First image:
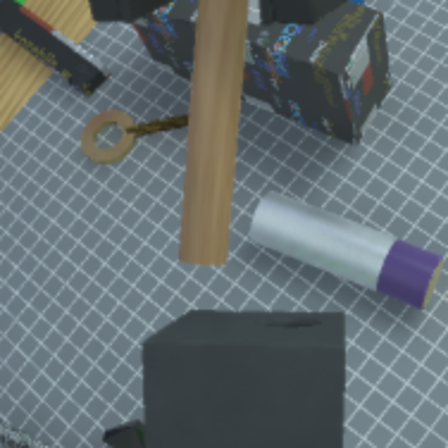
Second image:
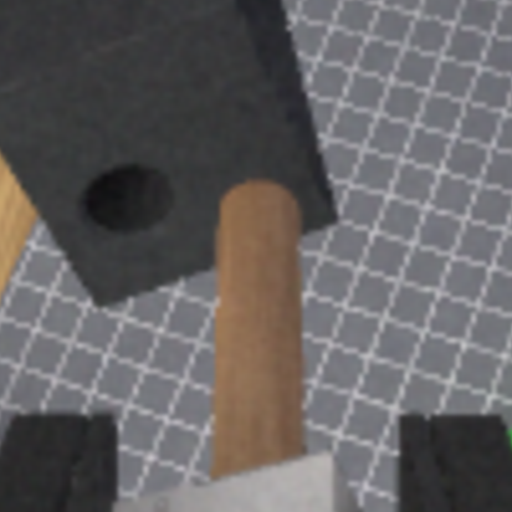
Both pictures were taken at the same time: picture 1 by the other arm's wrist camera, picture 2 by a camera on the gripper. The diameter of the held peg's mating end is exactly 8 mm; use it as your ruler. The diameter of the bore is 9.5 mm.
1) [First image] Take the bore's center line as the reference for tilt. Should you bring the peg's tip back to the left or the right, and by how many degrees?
The right, 4.8°

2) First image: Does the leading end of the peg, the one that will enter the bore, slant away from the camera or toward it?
away

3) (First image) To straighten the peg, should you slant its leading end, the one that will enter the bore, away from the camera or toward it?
toward

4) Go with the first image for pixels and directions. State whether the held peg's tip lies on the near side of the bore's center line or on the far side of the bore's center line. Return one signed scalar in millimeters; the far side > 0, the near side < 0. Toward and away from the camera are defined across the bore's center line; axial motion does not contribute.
0
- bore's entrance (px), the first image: (288, 321)
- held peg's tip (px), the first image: (203, 260)
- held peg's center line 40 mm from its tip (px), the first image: (222, 16)
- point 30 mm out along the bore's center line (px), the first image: (289, 140)
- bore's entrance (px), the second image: (130, 205)
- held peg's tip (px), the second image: (259, 213)
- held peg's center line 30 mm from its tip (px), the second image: (258, 422)
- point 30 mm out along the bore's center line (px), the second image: (154, 413)
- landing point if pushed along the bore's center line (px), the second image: (246, 149)
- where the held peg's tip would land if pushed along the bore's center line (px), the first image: (203, 321)

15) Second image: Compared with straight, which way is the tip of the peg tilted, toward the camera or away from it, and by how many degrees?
Away from the camera, 5.0°

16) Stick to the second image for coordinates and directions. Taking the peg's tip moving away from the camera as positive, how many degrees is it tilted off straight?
5.0°
